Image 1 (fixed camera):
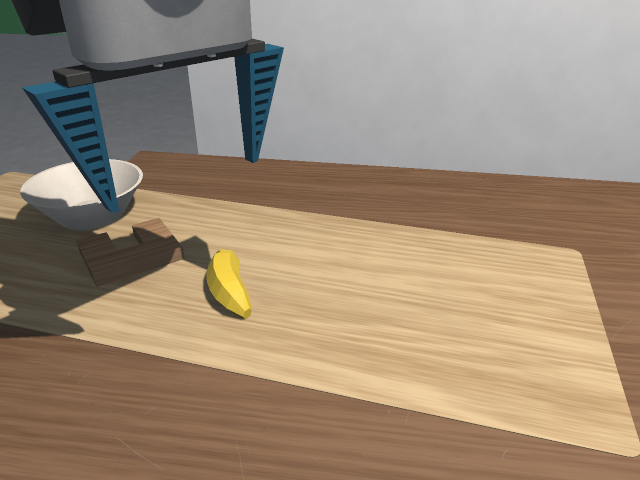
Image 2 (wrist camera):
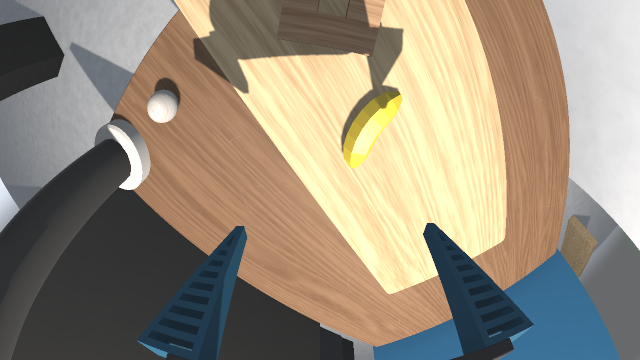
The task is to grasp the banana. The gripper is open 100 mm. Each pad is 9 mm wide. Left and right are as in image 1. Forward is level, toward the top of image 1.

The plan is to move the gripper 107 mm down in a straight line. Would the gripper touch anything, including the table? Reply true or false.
false
